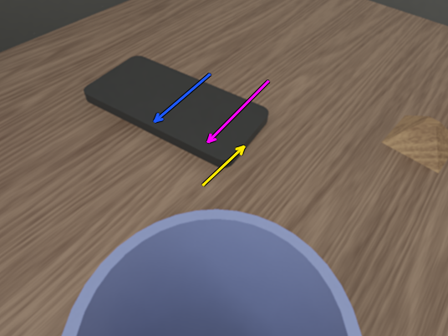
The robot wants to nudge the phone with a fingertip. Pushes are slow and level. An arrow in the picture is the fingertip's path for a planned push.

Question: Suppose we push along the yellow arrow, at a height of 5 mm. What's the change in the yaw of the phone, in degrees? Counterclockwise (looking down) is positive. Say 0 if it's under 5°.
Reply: 15
